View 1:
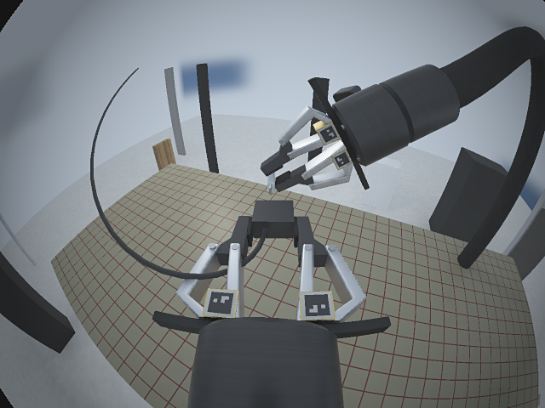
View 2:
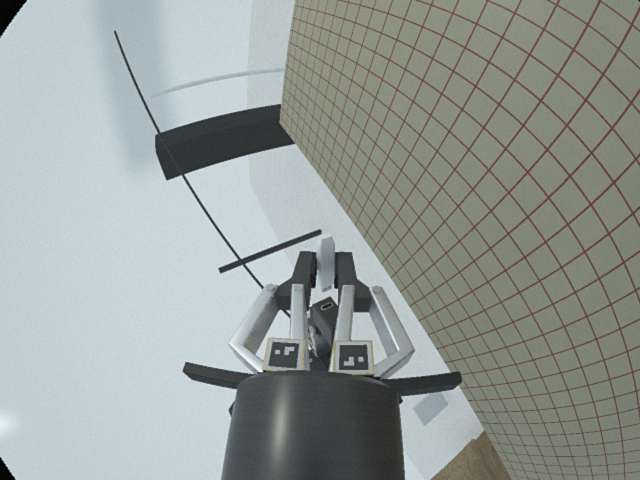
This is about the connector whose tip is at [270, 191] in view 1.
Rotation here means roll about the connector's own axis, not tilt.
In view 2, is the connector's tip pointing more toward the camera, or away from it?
Away

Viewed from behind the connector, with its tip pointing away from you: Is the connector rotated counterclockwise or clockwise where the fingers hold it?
Counterclockwise
